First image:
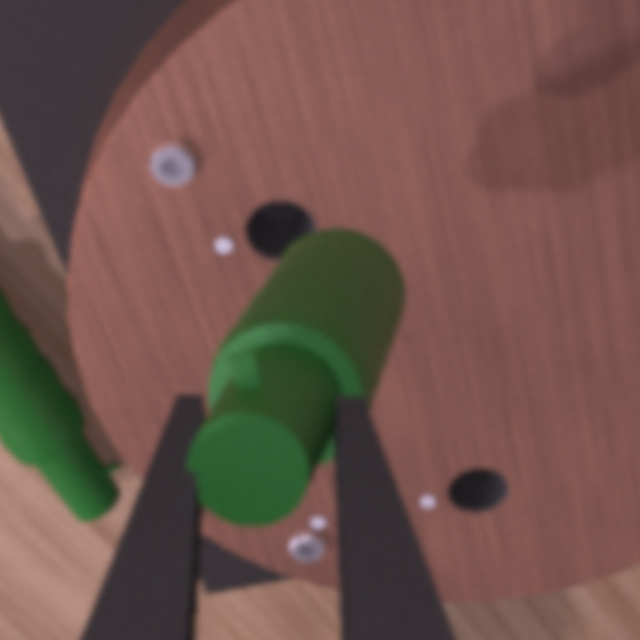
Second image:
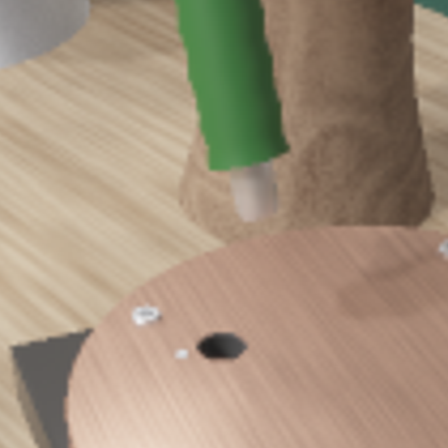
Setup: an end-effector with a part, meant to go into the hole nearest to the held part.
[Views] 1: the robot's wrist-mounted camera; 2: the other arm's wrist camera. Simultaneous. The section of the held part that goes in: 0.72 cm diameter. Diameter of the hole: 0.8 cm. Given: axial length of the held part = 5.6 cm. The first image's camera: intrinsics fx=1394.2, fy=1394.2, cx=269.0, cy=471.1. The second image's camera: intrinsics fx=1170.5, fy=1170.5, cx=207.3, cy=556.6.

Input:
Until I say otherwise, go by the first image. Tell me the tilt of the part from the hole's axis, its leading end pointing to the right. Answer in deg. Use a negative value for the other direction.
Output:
9
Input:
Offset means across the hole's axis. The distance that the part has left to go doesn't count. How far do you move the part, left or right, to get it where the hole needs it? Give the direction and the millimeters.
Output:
8 mm left
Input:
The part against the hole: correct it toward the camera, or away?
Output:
away
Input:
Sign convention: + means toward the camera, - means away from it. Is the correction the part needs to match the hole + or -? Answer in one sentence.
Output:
The correction is -.
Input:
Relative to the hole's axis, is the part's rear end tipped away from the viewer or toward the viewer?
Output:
toward
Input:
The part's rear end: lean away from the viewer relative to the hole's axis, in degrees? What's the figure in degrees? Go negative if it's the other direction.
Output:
-19
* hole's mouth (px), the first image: (280, 231)
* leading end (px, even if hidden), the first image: (350, 271)
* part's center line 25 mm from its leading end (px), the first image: (314, 341)
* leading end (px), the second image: (260, 216)
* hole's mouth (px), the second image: (221, 346)
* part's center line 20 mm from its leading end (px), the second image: (234, 89)
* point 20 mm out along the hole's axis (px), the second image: (220, 242)
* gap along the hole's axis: 20 mm
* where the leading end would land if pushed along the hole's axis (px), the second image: (258, 319)
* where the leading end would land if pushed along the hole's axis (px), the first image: (343, 176)
